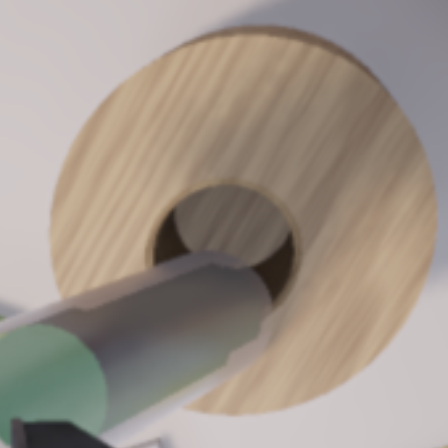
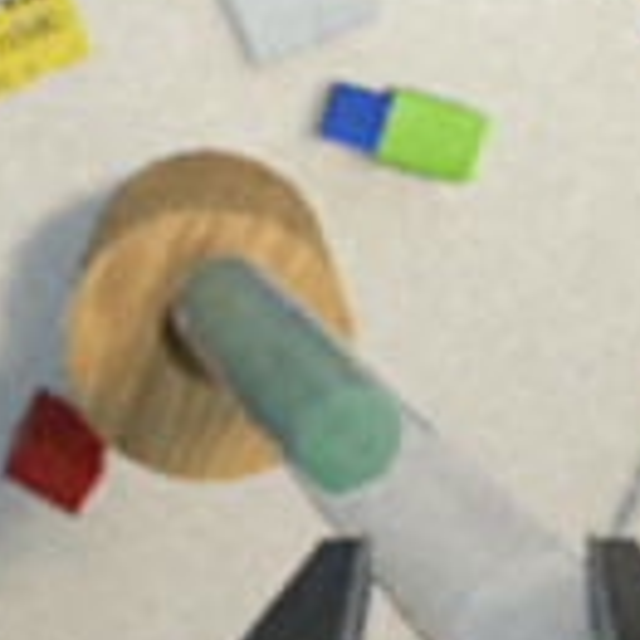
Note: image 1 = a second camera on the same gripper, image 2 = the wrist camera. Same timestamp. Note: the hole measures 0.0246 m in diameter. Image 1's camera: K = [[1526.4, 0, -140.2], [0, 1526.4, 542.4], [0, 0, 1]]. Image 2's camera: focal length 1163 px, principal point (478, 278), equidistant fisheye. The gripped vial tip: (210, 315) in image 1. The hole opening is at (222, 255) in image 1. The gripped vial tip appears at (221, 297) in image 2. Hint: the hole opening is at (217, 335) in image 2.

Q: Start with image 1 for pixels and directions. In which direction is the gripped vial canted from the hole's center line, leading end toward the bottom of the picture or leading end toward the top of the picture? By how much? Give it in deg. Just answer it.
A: Down, 1.4 degrees
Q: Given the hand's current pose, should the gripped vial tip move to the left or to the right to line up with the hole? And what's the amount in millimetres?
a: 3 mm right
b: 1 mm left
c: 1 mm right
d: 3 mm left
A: c
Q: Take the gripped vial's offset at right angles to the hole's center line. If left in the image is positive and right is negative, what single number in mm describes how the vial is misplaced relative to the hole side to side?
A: +1 mm
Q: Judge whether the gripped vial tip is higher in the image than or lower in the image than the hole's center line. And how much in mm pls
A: Lower, 10 mm
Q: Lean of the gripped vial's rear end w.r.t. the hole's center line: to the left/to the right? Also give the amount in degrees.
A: Left, 16.4 degrees
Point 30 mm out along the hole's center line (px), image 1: (214, 287)
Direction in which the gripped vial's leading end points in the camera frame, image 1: [0.52, -0.28, 0.81]
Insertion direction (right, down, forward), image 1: [0.26, -0.34, 0.90]
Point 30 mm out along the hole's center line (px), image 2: (220, 391)
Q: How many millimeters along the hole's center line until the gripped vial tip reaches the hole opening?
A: Hard to tell from this far: about 0 to 25 mm. A closer look would settle it.
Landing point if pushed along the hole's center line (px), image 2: (220, 292)
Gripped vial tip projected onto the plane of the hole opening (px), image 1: (211, 311)
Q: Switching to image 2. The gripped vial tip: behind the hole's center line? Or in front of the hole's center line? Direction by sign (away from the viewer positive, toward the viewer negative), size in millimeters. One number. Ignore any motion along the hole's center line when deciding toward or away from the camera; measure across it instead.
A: -10
